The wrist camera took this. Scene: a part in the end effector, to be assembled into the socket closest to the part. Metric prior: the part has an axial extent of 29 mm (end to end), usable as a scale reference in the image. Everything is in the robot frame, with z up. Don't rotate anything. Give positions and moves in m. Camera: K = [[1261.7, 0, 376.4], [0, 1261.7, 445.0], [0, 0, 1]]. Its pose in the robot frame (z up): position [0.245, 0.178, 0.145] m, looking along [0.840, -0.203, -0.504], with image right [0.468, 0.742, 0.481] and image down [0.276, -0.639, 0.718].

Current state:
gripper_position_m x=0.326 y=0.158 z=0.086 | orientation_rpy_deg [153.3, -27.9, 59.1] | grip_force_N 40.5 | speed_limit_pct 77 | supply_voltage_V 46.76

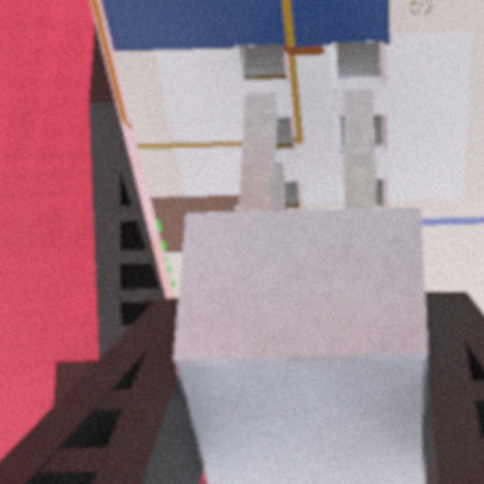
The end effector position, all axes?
x=0.326 y=0.158 z=0.086
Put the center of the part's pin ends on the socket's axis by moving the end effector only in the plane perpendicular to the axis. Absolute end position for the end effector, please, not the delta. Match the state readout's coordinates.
x=0.326 y=0.158 z=0.086
